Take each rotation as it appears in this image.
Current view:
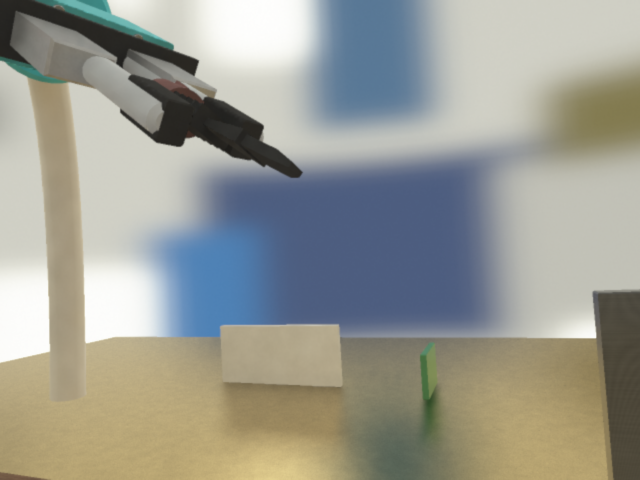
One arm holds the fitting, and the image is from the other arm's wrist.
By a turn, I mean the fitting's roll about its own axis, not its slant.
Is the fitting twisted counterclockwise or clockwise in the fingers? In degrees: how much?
Clockwise, 23°
